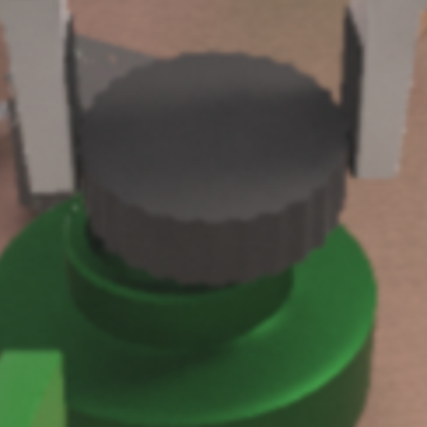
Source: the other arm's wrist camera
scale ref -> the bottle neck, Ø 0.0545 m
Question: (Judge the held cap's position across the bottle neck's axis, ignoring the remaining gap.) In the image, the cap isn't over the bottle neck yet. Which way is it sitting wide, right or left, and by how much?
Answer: Right, 8.3 mm

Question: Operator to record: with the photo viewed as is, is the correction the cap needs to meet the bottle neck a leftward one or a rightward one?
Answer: Leftward

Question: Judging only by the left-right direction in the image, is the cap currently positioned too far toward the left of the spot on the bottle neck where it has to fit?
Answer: No

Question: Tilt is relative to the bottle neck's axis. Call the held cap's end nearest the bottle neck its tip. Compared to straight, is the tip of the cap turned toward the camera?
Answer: No

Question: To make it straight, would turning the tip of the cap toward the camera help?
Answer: Yes
